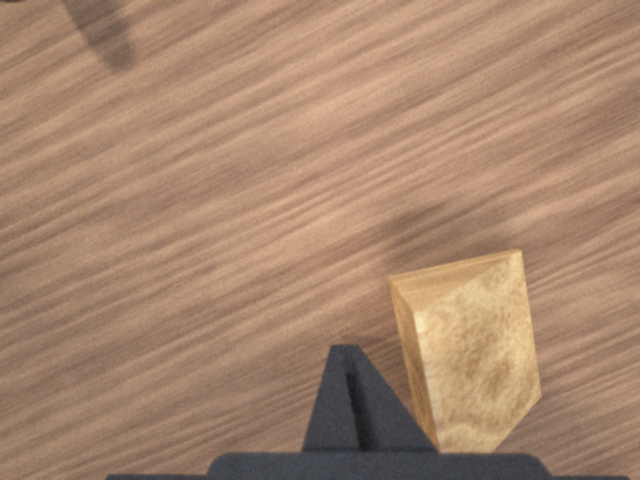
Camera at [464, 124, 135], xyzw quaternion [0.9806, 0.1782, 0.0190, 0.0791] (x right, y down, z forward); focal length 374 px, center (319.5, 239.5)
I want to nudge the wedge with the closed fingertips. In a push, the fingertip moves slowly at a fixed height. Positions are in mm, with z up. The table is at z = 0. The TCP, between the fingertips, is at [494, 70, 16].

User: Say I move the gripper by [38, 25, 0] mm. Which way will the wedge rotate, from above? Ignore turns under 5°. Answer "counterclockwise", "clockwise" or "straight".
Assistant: clockwise

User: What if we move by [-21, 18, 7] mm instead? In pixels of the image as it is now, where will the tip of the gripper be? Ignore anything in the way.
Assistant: [303, 298]

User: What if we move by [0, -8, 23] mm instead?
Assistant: [339, 427]

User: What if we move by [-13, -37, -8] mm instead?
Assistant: [273, 425]
